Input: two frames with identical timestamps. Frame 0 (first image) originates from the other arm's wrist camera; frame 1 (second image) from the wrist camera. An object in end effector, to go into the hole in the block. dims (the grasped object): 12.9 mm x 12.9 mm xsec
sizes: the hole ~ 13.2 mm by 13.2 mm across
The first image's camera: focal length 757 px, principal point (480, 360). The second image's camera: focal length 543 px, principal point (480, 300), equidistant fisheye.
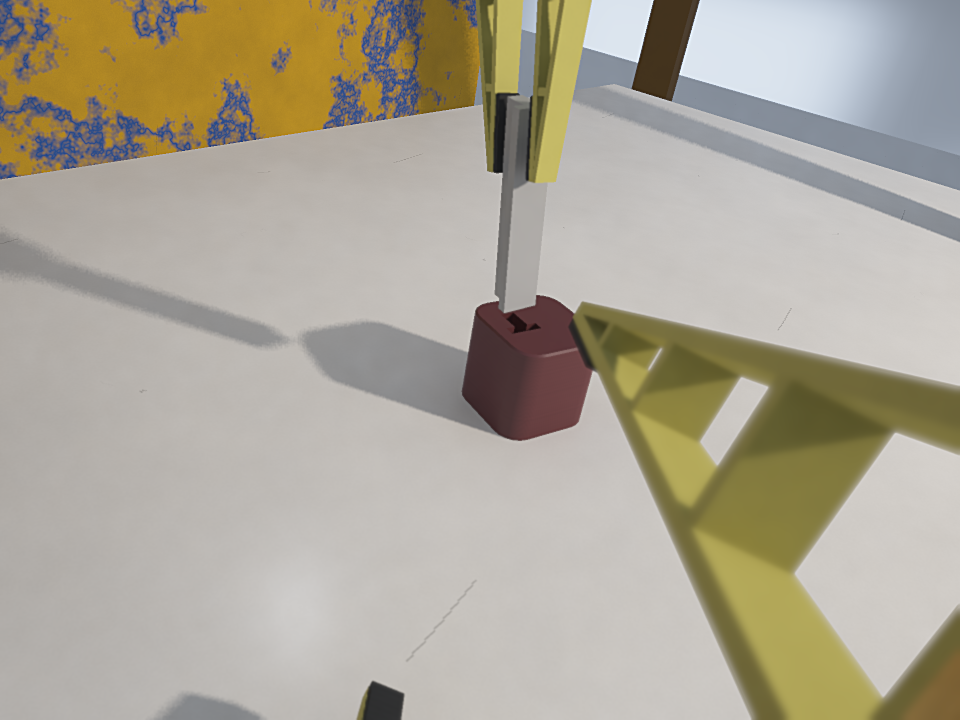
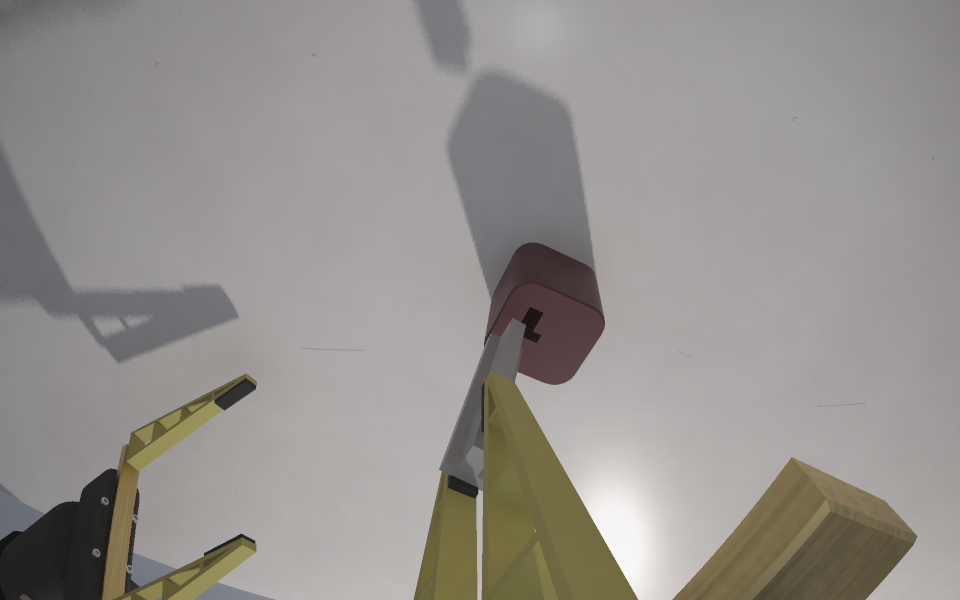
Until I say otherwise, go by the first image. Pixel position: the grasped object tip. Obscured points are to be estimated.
(510, 300)

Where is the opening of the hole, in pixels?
(517, 322)

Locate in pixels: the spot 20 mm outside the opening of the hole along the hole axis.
(526, 273)

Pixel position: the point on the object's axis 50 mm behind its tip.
(521, 165)

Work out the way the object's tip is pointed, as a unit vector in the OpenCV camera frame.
[-0.05, 0.82, 0.56]

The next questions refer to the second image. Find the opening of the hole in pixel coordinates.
(529, 323)

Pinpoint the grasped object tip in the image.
(510, 335)

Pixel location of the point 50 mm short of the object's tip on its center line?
(485, 419)

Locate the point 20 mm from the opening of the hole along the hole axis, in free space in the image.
(527, 353)

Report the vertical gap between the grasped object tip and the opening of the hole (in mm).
10.8 mm

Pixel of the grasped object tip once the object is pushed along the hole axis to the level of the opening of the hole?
(512, 319)

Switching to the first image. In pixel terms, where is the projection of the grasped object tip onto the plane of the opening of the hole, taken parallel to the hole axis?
(505, 326)

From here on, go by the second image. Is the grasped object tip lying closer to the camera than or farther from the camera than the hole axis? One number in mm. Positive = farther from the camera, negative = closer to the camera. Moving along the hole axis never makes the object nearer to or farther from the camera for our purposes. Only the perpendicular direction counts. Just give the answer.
-1.1

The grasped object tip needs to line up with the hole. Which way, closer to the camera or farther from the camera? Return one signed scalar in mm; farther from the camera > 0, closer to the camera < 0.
1.1

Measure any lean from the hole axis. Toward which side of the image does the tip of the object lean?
Right

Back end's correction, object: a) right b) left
a

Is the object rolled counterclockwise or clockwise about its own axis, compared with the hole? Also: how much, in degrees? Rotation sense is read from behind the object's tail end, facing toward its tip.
Clockwise, 2.6 degrees

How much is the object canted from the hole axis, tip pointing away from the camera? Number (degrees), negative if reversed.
3.5
